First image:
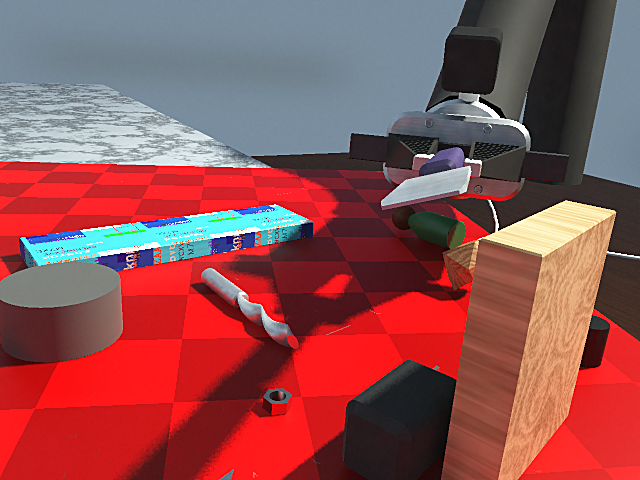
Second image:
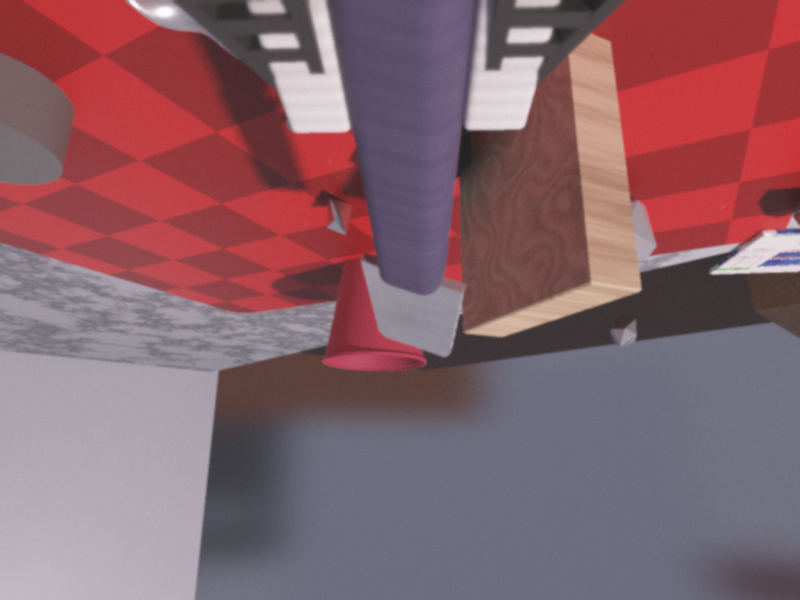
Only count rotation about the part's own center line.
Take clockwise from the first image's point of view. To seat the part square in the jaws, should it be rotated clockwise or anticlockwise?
Clockwise

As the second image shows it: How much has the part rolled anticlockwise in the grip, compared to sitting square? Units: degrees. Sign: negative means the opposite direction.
-19
